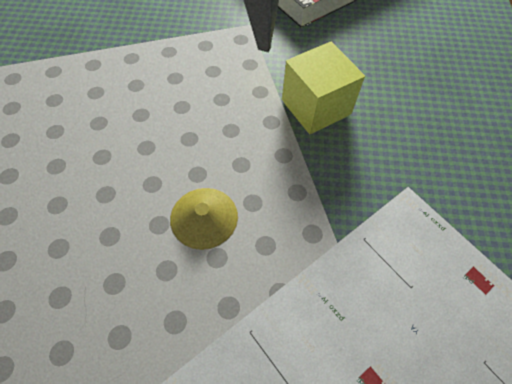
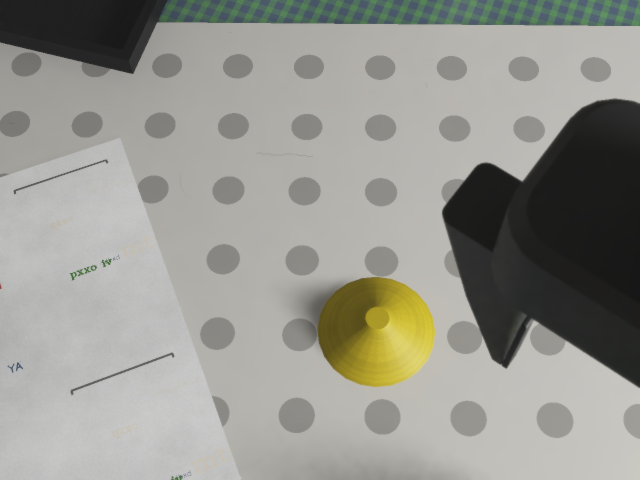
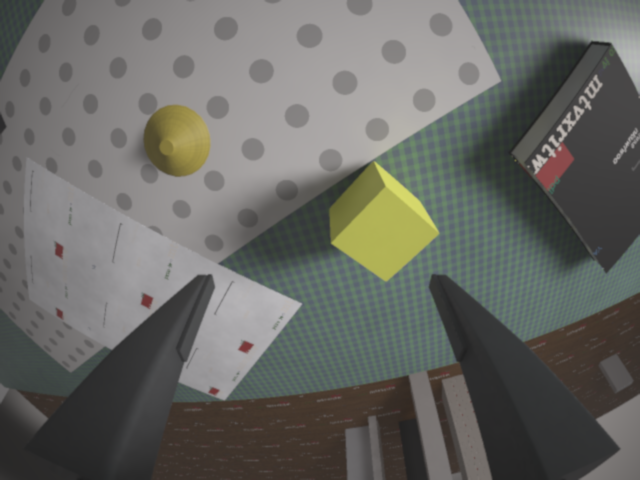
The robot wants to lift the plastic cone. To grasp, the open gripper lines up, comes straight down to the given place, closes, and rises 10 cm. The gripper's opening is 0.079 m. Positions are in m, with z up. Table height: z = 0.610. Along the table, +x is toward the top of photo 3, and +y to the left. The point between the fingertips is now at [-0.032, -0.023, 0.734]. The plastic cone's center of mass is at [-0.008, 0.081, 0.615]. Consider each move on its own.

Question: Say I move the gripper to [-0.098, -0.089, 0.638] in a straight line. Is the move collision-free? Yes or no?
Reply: Yes

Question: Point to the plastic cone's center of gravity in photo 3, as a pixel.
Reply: [172, 143]

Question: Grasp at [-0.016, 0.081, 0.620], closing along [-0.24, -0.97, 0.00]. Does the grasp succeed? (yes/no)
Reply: no

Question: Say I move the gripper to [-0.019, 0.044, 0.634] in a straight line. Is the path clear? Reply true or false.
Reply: true
